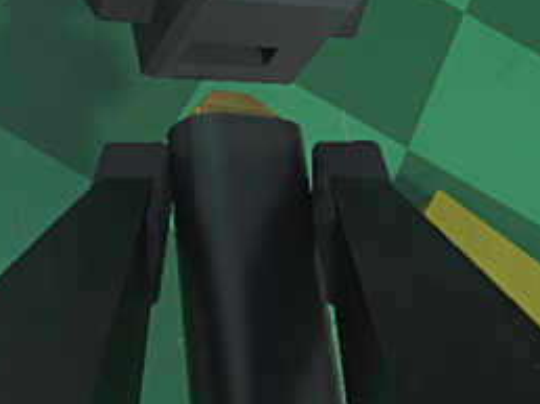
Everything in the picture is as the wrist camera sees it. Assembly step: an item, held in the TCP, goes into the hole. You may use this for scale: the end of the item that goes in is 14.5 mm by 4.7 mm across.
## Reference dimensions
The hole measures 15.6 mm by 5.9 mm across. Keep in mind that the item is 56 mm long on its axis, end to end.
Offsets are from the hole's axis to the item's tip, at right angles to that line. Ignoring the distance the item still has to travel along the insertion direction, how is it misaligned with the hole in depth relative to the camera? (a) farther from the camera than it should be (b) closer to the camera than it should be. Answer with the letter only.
b
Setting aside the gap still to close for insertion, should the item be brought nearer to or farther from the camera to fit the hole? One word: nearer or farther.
farther
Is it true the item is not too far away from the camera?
Yes
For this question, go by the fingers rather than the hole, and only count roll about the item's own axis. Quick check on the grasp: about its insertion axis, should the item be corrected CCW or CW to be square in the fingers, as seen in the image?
CCW
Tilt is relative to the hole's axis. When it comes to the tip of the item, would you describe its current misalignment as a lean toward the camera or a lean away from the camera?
Toward
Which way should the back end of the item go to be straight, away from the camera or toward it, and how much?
Toward the camera, 3 degrees.
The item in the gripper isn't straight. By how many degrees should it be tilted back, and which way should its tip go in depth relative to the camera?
3°, tip away from the camera
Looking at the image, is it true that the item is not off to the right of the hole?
Yes
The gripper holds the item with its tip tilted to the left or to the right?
The tip is tilted to the right.
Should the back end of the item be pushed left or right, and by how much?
Right, 6°
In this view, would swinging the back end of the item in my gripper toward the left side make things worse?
Yes
